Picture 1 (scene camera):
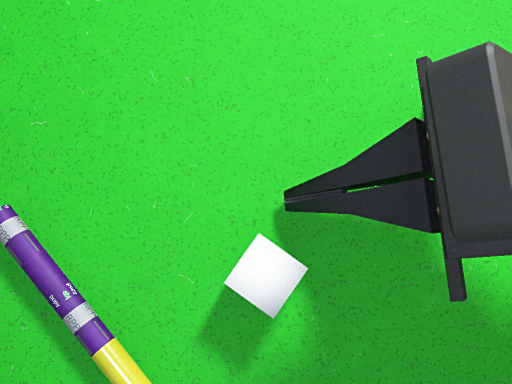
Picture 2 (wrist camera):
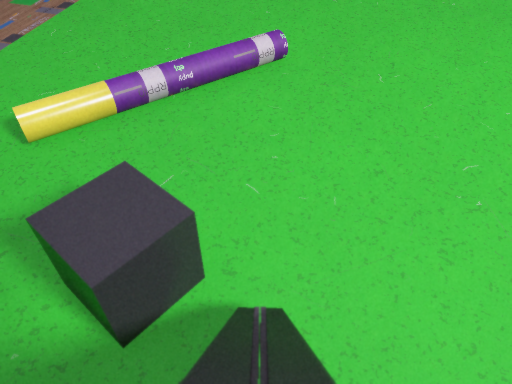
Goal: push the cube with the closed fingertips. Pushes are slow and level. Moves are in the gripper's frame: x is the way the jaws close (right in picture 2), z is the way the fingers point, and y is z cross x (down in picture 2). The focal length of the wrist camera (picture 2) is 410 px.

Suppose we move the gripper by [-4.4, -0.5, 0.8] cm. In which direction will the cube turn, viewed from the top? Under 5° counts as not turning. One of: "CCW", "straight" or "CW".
CW

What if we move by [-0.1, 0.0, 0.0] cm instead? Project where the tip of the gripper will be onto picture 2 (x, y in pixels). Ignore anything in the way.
[256, 319]
